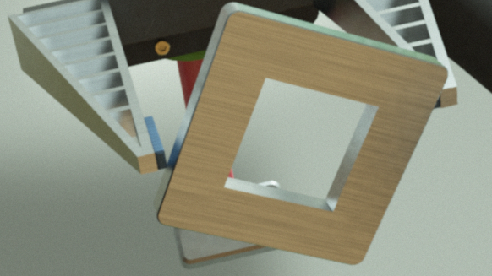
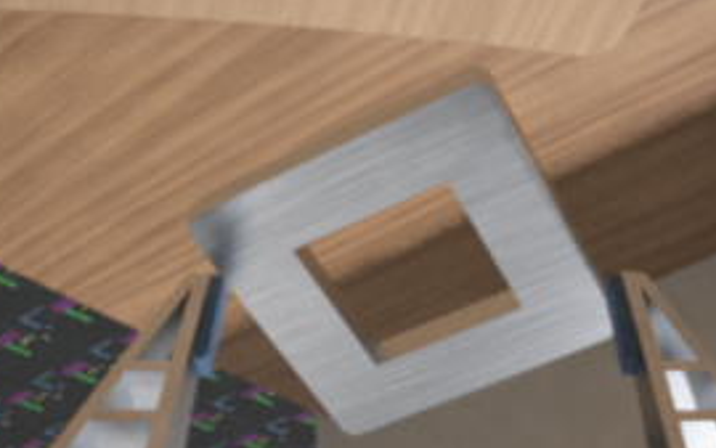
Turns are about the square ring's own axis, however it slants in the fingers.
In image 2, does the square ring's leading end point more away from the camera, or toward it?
Away

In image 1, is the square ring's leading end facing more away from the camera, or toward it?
Toward

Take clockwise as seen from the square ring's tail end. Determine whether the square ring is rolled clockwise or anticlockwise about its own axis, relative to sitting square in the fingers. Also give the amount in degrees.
28 deg anticlockwise
